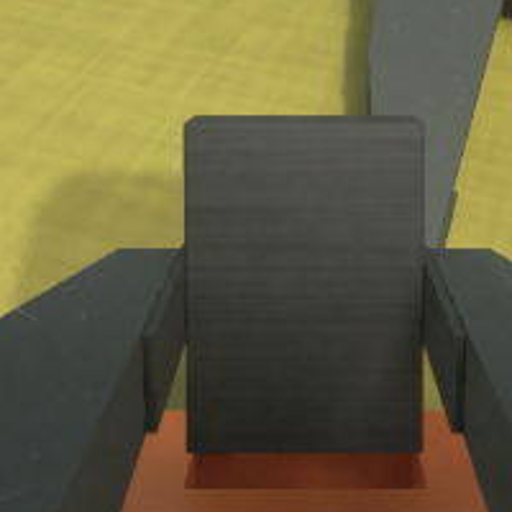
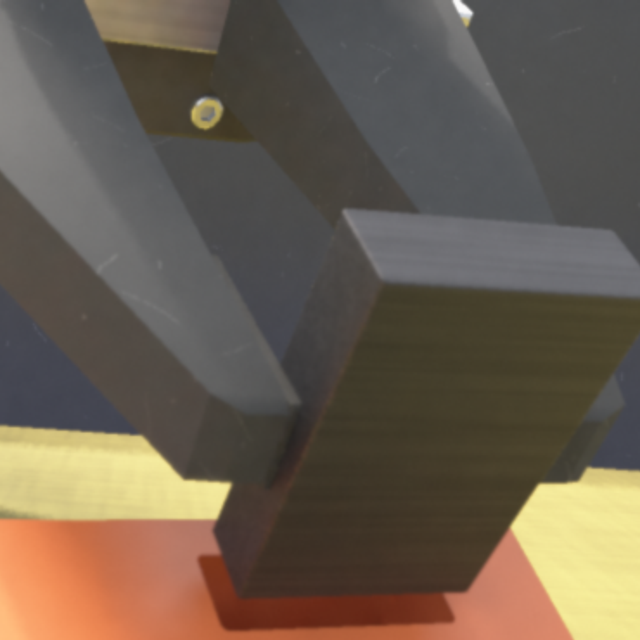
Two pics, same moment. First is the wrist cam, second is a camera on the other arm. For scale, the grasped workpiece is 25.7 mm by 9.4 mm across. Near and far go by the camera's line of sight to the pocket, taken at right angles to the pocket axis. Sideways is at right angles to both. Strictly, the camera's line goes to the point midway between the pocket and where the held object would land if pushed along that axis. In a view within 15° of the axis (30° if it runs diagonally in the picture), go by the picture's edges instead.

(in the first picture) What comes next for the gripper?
It's lined up and straight, so push it straight in.
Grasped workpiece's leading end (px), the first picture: (304, 434)
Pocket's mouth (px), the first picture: (305, 465)
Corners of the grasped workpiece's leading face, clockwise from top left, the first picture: (196, 415), (412, 415), (423, 454), (185, 454)
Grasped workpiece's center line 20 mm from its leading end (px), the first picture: (304, 259)
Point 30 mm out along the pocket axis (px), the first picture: (305, 204)
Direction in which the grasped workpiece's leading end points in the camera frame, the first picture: [0.00, 1.00, 0.05]
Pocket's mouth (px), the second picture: (327, 589)
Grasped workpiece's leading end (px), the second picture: (341, 561)
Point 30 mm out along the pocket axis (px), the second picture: (453, 354)
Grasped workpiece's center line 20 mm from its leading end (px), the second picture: (423, 407)
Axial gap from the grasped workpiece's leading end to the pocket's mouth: 3.8 mm
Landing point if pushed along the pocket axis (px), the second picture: (327, 586)
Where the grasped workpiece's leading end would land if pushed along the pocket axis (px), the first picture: (304, 467)
